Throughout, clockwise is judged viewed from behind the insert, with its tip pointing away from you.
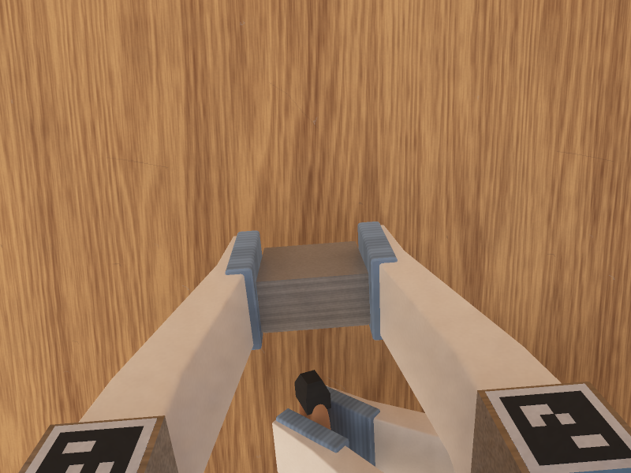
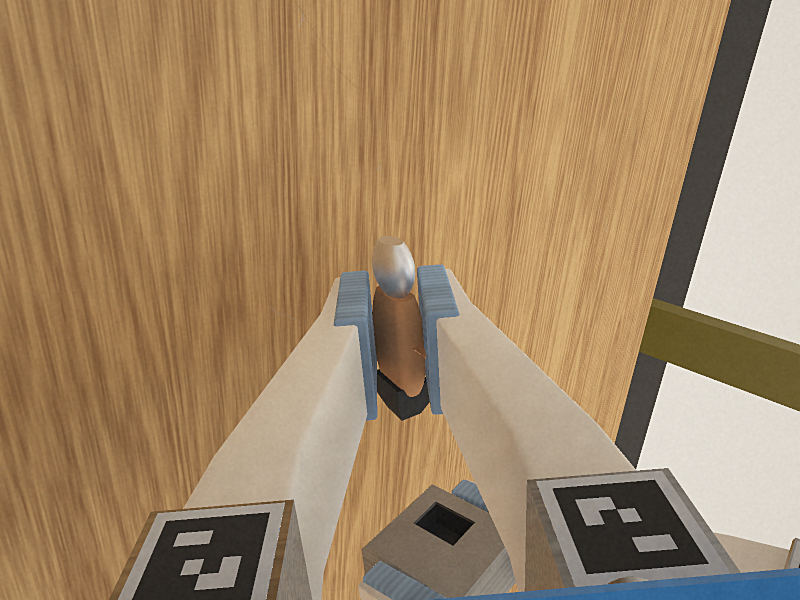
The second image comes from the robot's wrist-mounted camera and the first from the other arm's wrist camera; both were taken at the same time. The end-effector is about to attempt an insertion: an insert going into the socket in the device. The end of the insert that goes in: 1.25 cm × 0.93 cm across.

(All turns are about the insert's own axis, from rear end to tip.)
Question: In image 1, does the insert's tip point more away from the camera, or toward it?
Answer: Toward
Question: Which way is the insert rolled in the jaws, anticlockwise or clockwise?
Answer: Anticlockwise
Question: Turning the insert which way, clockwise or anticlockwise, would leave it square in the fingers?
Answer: Clockwise
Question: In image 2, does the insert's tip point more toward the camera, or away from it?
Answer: Away
